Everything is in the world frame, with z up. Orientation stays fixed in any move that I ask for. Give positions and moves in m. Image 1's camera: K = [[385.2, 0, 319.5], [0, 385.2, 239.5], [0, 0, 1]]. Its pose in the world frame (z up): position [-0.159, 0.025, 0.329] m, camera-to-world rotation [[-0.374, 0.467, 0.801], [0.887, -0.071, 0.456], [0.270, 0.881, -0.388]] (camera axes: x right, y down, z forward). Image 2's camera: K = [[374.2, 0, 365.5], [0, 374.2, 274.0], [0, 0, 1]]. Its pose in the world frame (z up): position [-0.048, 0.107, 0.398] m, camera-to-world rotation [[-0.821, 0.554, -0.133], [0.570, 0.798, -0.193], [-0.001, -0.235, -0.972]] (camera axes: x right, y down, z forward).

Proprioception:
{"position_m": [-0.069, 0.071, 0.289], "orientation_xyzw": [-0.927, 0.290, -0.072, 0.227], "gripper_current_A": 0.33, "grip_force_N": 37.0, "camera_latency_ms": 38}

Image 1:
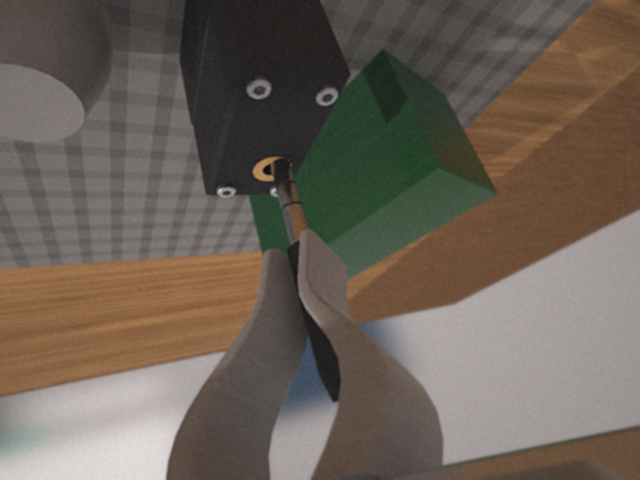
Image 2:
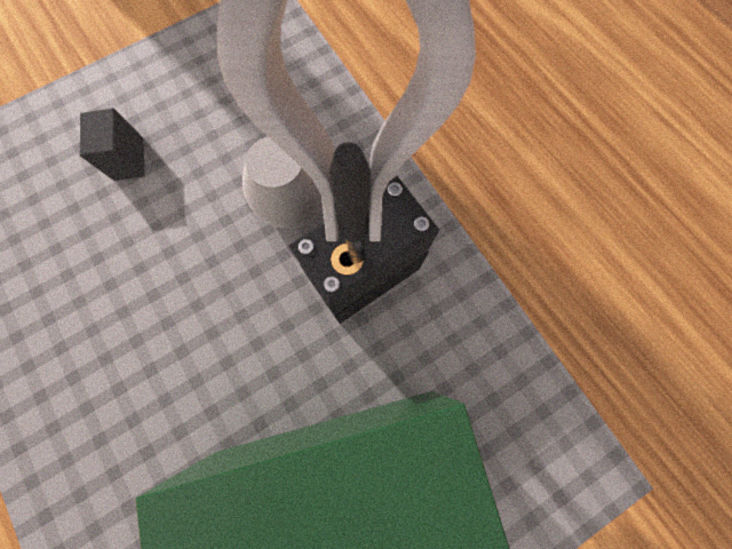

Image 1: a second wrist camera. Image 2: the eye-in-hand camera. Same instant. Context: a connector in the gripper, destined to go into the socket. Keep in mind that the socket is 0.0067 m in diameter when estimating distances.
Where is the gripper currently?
[-0.069, 0.071, 0.289]

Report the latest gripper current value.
0.33 A

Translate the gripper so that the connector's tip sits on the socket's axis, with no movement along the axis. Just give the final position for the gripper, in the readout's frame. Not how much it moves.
[-0.065, 0.070, 0.289]
